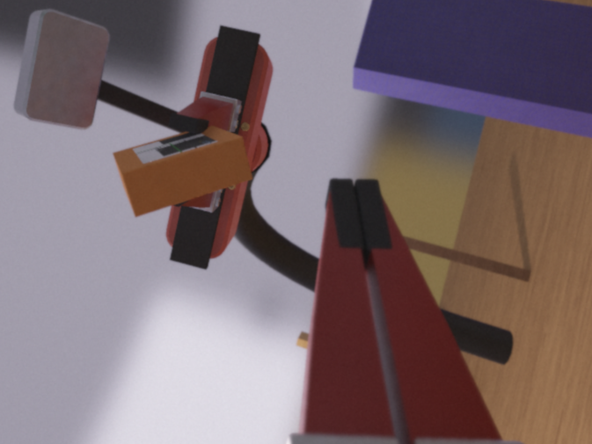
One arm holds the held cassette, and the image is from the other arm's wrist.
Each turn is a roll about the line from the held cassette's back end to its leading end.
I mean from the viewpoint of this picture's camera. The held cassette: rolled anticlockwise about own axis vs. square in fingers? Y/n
yes

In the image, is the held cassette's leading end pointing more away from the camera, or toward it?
toward
